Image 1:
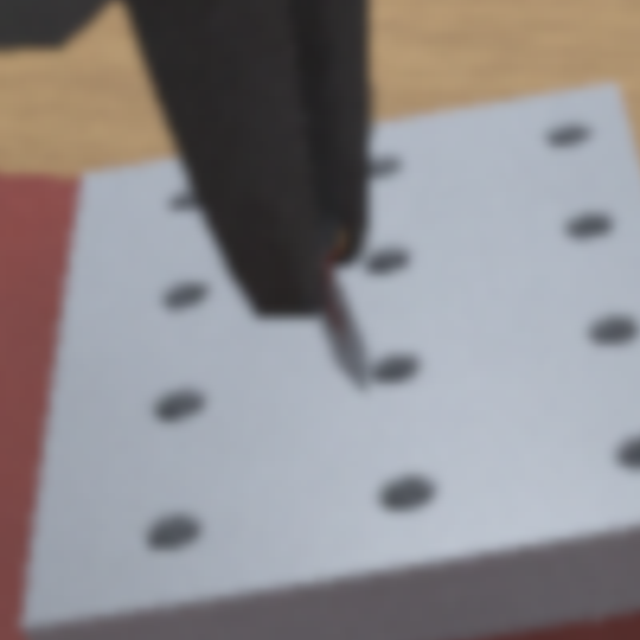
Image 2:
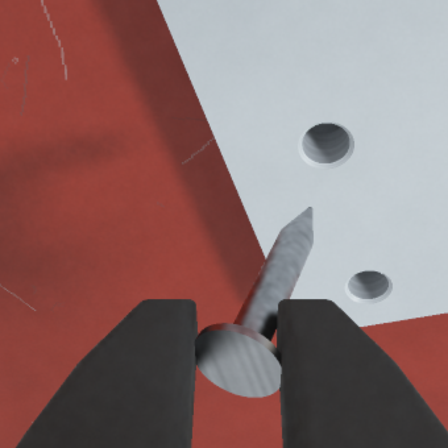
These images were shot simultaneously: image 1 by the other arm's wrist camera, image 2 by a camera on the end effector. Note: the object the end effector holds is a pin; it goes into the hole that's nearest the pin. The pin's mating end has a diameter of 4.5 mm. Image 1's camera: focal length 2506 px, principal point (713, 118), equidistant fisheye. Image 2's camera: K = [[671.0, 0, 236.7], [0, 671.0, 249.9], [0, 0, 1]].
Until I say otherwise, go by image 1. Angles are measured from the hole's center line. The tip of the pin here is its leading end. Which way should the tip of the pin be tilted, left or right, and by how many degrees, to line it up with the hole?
Left, 7 degrees
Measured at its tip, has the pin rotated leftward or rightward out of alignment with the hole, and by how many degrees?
Rightward, 7°
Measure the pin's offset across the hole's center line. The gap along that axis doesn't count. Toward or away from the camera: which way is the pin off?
Toward the camera
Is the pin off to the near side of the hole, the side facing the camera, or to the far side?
near
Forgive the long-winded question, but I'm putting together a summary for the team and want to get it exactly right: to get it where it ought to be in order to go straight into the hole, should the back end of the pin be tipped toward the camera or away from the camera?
Away
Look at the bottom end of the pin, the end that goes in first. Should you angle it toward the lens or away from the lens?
toward
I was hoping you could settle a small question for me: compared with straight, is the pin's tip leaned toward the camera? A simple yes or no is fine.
No
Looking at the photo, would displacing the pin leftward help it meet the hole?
No
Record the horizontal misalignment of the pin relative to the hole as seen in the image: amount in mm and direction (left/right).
2 mm left
